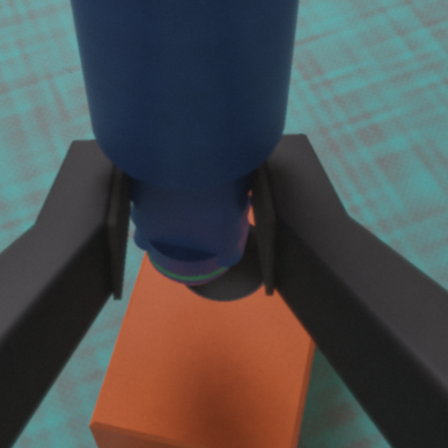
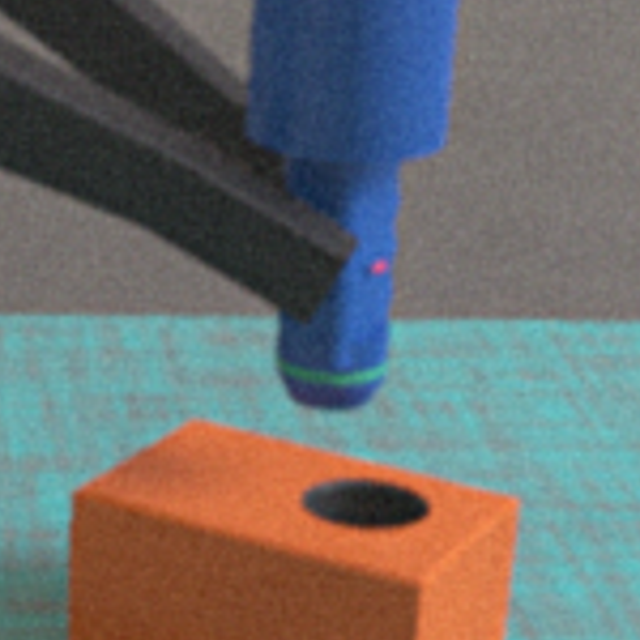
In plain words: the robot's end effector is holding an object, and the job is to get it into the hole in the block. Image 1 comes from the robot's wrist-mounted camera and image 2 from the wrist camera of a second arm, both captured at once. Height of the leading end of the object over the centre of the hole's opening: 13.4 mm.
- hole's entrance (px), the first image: (224, 258)
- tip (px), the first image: (192, 255)
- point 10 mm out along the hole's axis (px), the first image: (223, 229)
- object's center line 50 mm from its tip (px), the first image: (186, 45)
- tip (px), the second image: (329, 395)
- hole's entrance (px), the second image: (365, 503)
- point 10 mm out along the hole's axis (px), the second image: (371, 438)
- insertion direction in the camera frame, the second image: [-0.06, 0.91, 0.42]
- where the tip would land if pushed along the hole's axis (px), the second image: (323, 482)
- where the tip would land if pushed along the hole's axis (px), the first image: (196, 293)
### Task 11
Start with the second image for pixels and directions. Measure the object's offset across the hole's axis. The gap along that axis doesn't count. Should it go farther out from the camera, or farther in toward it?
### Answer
Farther in toward the camera, 7 mm.
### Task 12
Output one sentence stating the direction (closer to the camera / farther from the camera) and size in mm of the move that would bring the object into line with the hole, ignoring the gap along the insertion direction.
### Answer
Move it 7 mm closer to the camera.
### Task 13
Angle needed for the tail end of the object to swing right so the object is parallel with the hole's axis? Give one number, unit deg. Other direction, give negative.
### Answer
0
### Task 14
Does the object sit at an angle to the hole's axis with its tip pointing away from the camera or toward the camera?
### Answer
away
